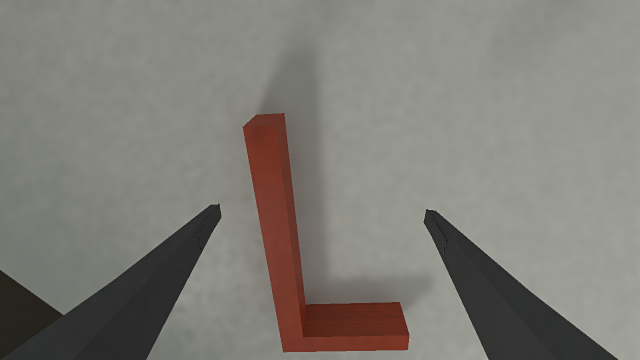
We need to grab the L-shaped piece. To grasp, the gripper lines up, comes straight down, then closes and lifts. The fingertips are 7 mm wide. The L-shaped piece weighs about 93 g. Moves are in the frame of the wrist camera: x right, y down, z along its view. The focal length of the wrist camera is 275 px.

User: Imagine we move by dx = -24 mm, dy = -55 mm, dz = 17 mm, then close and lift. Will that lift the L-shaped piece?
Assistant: No.
